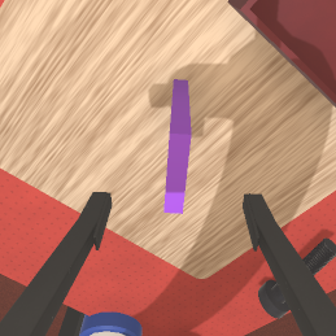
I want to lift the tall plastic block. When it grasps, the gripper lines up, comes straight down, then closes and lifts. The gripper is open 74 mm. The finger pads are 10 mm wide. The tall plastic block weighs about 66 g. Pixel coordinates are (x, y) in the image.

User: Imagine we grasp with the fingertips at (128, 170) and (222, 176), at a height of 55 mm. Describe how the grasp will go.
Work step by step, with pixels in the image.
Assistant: Way in: clear.
The fingers overlap it by 37 mm from their tips.
Width at the pads: 12 mm
Once gripped, the pads press on it head-on.
Weight: about 66 g
Center of mass: (177, 137), 29 mm horizontally from the middle of where it's gripped
The pads can hold that.
Answer: It's held firmly, and lifts cleanly.
